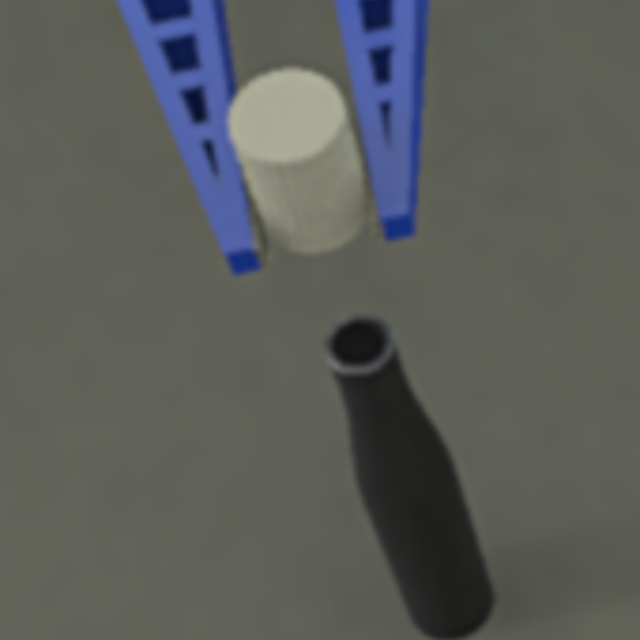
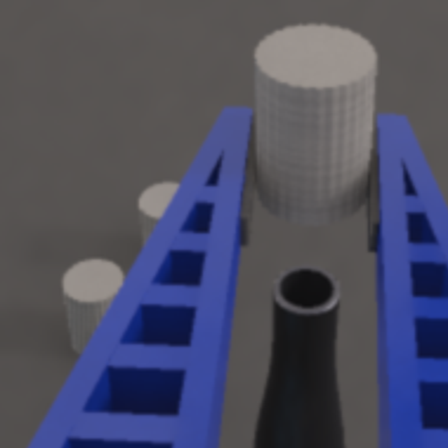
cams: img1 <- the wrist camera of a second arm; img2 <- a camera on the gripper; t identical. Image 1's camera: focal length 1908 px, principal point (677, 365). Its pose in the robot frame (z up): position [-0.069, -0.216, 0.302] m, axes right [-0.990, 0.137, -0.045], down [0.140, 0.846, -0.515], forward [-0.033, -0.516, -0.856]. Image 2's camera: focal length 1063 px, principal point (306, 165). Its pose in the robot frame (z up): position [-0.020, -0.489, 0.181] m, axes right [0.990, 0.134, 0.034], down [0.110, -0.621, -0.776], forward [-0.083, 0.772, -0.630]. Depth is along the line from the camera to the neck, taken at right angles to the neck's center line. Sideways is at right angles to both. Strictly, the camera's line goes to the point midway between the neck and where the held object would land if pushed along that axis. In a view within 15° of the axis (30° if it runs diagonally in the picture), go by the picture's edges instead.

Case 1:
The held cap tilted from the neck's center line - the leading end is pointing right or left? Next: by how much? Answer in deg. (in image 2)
1 deg right
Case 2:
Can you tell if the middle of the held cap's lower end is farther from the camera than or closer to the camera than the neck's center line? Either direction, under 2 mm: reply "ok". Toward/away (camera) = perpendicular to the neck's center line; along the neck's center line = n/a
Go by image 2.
closer
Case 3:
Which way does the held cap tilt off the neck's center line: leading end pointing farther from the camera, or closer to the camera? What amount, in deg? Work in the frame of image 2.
2 deg closer
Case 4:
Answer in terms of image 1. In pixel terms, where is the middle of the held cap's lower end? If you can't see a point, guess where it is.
(316, 207)
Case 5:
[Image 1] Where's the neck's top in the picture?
(358, 342)
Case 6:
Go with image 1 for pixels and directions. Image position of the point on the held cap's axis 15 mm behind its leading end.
(295, 144)
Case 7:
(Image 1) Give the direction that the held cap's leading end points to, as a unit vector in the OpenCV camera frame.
[0.02, 0.49, 0.87]
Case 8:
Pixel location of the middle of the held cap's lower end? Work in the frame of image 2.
(312, 189)
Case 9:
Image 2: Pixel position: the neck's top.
(306, 288)
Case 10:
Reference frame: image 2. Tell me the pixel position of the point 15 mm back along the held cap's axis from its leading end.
(314, 97)
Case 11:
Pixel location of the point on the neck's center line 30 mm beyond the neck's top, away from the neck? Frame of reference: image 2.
(314, 135)
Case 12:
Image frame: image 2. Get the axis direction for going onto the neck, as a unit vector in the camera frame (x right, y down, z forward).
[-0.03, 0.78, 0.63]
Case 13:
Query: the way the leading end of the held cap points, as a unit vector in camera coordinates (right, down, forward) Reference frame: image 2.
[-0.02, 0.80, 0.60]
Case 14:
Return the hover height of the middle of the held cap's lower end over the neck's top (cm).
2.57
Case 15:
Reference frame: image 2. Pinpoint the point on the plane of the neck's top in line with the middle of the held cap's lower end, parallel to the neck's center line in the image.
(305, 319)
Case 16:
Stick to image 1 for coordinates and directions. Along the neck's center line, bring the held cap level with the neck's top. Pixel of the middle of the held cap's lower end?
(351, 307)
